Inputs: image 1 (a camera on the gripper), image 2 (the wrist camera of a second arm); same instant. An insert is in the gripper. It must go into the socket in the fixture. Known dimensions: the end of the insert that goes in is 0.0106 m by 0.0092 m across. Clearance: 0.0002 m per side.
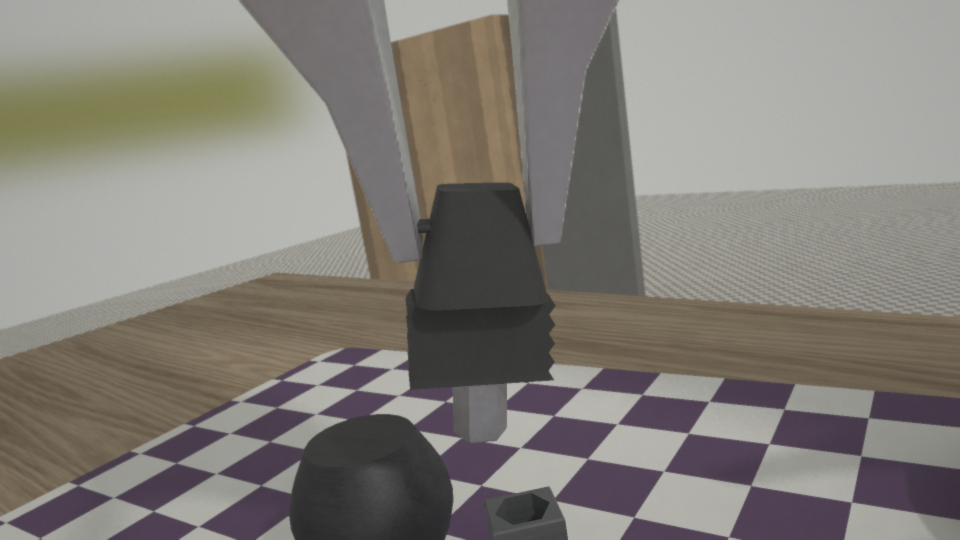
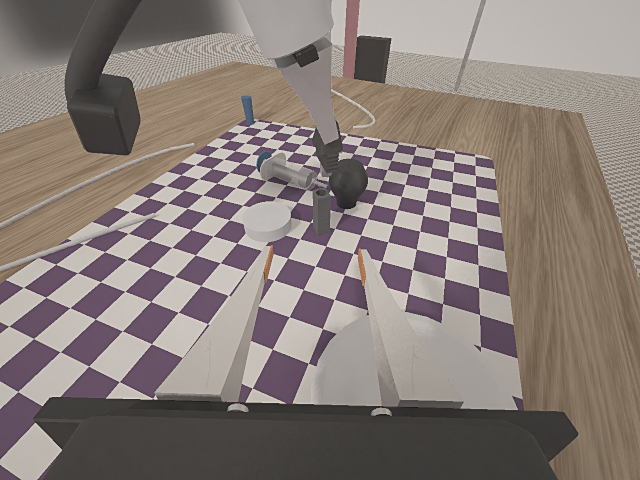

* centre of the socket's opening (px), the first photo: (522, 508)
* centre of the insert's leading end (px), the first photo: (480, 431)
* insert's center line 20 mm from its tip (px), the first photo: (479, 335)
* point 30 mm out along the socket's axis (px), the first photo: (500, 364)
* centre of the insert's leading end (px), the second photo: (326, 173)
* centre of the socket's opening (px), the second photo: (321, 192)
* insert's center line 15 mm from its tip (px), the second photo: (326, 159)
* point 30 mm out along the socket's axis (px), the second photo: (321, 162)
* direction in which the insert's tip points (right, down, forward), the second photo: [-0.02, 0.62, 0.79]
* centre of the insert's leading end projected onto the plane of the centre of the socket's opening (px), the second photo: (325, 188)
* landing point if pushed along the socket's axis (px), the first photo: (491, 498)
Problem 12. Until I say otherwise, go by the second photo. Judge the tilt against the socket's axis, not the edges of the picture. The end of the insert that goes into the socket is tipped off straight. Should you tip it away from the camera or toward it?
toward
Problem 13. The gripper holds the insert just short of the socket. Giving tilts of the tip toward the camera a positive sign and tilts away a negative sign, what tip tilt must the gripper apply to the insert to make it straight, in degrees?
+8°
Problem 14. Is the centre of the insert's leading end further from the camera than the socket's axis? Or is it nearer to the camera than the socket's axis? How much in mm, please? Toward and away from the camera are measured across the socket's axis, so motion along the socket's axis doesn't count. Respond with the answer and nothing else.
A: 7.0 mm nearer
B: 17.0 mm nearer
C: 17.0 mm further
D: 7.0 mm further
D
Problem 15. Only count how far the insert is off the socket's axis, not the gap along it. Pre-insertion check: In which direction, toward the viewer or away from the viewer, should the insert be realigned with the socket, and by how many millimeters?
Toward the viewer, 7.0 mm
